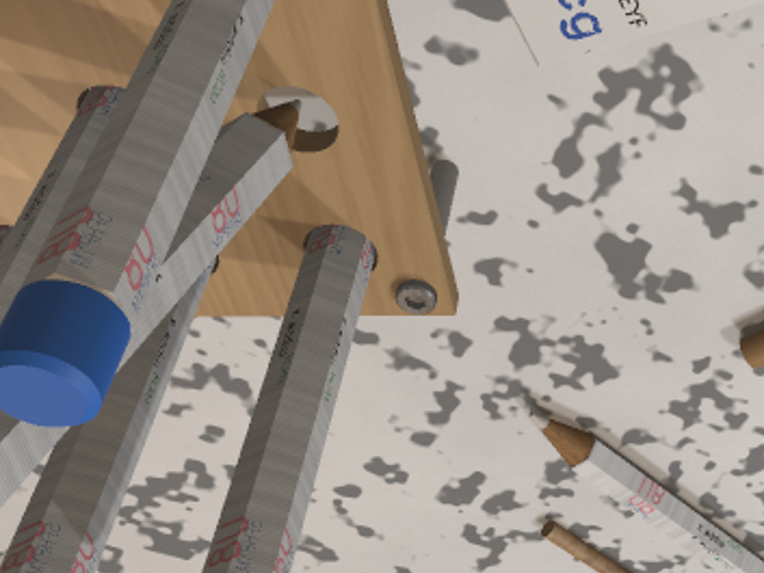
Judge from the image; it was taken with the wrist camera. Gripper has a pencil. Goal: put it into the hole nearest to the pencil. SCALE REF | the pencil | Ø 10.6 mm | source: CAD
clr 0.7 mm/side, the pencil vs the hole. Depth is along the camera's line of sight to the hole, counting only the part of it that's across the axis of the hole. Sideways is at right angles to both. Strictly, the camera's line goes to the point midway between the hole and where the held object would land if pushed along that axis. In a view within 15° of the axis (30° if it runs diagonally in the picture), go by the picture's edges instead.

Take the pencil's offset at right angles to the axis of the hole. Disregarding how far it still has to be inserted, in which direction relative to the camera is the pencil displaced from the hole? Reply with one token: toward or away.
toward

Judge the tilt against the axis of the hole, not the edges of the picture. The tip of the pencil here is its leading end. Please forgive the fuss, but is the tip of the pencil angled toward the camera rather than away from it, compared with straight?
No

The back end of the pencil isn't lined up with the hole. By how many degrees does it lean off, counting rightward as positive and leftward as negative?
-11°

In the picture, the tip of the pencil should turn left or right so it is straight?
left
